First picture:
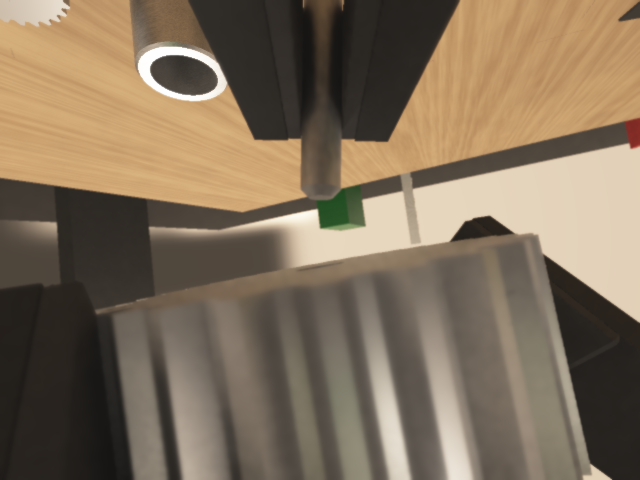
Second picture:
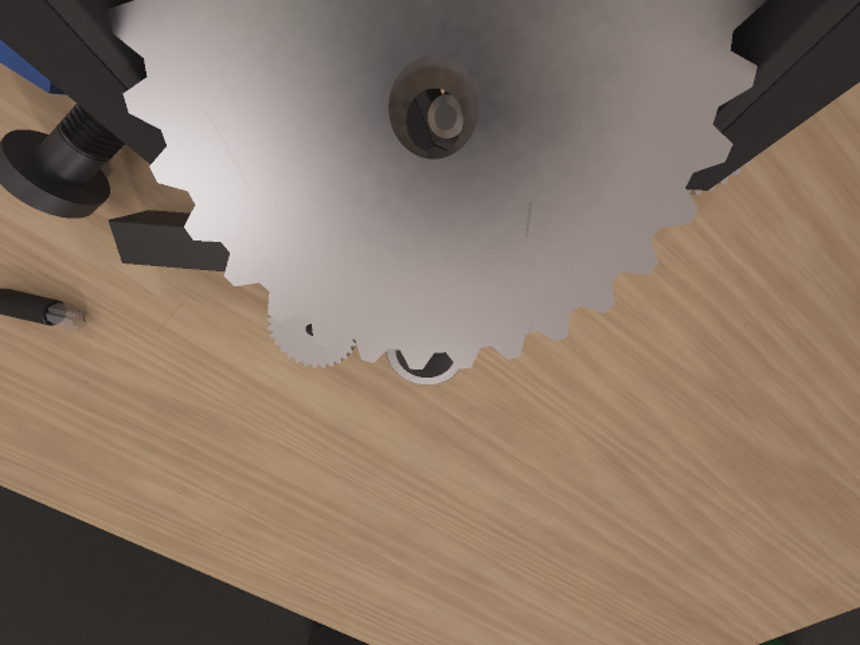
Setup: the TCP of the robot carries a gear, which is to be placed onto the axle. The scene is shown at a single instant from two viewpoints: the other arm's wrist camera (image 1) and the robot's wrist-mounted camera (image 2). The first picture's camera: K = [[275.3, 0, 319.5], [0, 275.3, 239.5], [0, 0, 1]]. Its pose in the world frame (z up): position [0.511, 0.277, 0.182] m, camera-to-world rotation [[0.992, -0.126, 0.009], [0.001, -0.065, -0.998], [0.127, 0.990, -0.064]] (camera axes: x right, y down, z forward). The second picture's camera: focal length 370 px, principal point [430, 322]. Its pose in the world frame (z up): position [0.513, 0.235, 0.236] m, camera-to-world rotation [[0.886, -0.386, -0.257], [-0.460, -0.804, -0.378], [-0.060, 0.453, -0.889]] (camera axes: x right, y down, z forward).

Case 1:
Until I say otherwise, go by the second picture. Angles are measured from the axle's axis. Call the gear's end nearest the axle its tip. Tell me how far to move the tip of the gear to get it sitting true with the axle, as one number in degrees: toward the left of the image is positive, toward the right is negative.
-9.6°
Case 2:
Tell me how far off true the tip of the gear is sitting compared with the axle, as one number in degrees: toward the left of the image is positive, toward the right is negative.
9.6°
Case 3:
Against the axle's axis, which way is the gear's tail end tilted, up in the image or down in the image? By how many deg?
5.1° up
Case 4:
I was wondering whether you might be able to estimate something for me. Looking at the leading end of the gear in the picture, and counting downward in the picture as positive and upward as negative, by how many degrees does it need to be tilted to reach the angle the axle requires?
-5.1°
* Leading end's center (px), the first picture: [319, 266]
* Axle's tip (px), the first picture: [320, 197]
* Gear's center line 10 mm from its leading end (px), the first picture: [331, 337]
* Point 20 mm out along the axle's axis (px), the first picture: [318, 339]
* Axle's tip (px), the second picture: [445, 117]
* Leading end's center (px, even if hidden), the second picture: [434, 121]
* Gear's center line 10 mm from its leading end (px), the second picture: [434, 117]
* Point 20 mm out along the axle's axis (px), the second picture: [417, 125]
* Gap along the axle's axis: 9.9 mm
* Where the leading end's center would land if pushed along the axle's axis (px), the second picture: [445, 118]
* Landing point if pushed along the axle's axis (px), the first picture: [320, 197]
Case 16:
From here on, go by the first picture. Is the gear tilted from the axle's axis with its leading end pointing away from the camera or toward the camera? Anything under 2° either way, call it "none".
none
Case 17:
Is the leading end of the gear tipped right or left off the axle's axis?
Left
